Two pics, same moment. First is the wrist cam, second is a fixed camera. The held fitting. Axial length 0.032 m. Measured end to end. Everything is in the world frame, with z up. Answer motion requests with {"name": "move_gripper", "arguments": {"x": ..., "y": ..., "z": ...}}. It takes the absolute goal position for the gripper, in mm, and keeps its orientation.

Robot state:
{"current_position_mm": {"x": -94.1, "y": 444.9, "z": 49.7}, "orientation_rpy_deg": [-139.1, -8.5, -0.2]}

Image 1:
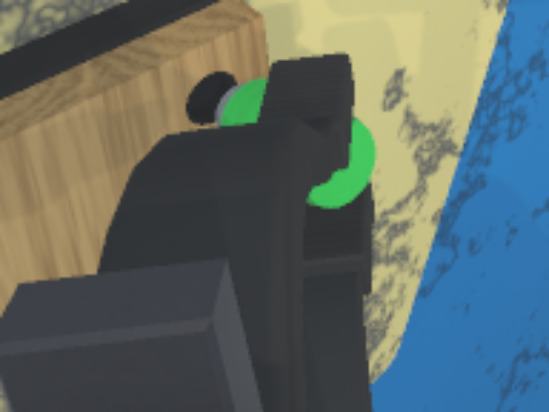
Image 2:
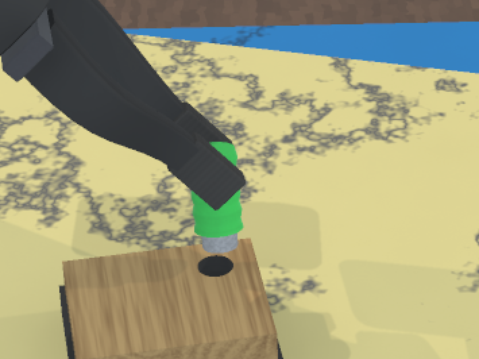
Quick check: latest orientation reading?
[-139.1, -8.5, -0.2]

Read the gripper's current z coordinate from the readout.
49.7 mm

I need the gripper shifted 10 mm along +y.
{"name": "move_gripper", "arguments": {"x": -94.1, "y": 454.9, "z": 49.7}}
